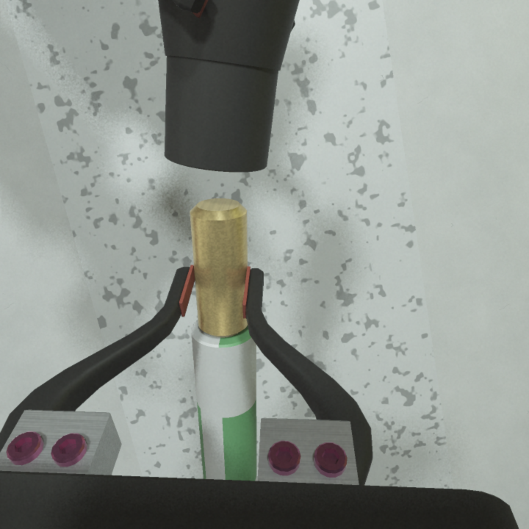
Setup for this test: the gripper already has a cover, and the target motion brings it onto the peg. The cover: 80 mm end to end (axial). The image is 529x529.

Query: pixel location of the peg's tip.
(218, 204)
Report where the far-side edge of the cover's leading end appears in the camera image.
(216, 151)
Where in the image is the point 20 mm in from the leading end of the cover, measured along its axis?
(222, 79)
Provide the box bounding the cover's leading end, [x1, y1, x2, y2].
[164, 150, 266, 172]
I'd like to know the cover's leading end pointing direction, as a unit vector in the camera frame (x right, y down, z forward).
[-0.12, 0.91, 0.40]
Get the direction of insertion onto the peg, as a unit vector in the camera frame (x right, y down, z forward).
[0.00, 0.91, 0.42]
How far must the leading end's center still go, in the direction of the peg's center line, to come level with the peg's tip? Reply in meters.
0.0121 m
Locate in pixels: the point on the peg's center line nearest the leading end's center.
(216, 160)
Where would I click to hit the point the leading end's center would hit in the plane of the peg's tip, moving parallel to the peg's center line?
(218, 204)
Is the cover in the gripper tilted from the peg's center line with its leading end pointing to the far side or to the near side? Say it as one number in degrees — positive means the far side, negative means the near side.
0
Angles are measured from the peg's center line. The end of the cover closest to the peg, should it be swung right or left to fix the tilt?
It should be swung right.
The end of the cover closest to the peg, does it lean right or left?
It leans left.
